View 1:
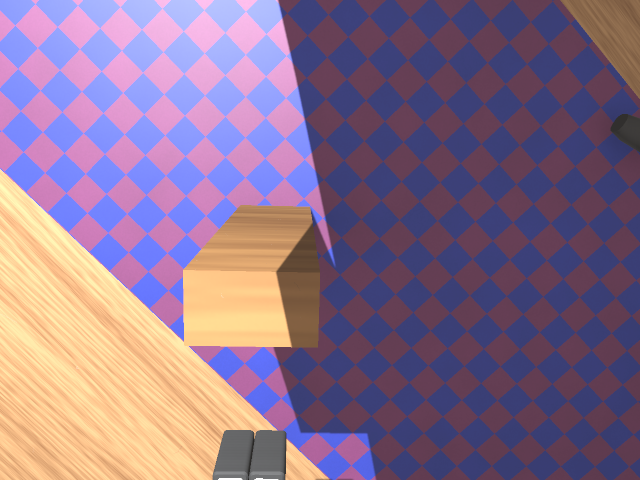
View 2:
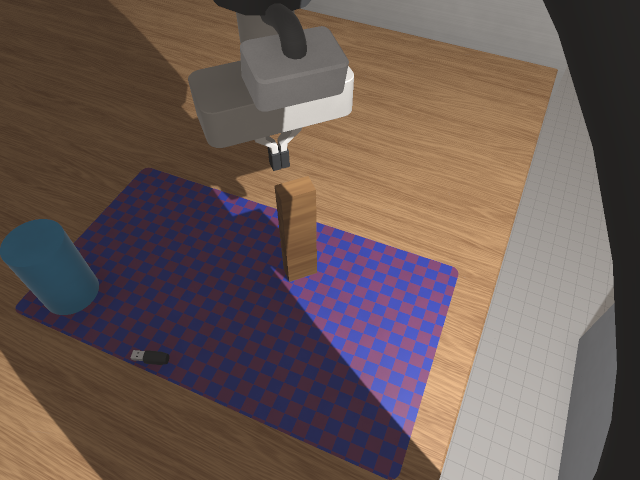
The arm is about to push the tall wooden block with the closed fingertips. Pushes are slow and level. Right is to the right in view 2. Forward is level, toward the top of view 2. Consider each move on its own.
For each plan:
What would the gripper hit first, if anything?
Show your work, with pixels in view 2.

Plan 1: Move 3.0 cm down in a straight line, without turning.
Path of the gripper's tip: (279, 164) to (281, 187)
Height above the table: 11.8 cm to 8.8 cm
Nothing is in the way.
Answer: Nothing

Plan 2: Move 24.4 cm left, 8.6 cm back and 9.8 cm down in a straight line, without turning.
Path of the gripper's tip: (279, 164) to (33, 299)
Height above the table: 11.8 cm to 2.0 cm
After 19.7 cm, a finger hits the cylinder at (63, 240).
Answer: The cylinder

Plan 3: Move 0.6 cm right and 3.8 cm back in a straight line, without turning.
Path of the gripper's tip: (279, 164) to (284, 194)
Height above the table: 11.8 cm to 11.8 cm
After 2.8 cm, a finger hits the tall wooden block at (283, 191).
Answer: The tall wooden block

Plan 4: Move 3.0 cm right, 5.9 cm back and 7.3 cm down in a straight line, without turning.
Path of the gripper's tip: (279, 164) to (312, 261)
Height above the table: 11.8 cm to 4.5 cm
After 4.0 cm, a finger hits the tall wooden block at (280, 183).
Answer: The tall wooden block
